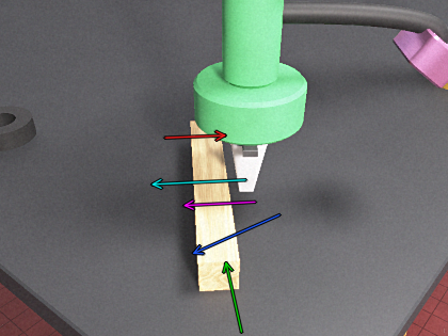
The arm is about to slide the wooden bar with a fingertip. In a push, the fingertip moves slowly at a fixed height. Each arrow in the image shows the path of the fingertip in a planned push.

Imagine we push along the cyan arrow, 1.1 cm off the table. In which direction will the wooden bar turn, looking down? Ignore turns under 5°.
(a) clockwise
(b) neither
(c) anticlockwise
c
